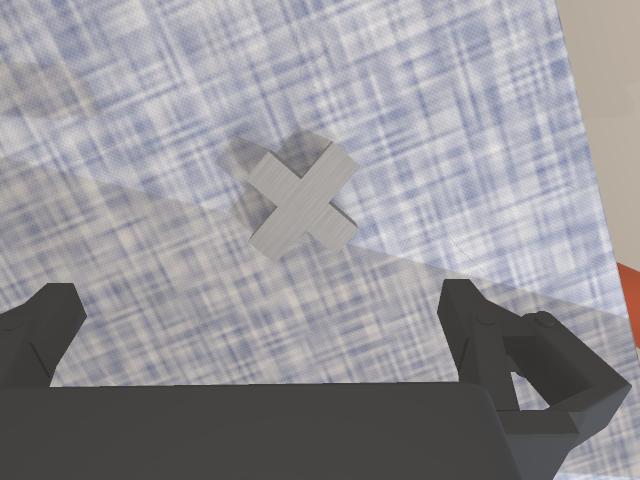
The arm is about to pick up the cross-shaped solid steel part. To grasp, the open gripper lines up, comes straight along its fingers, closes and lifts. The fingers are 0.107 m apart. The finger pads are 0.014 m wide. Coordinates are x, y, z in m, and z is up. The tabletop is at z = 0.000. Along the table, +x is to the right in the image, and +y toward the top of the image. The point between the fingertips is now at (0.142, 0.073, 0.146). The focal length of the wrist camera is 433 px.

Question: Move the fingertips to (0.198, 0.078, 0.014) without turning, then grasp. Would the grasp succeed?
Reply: No.
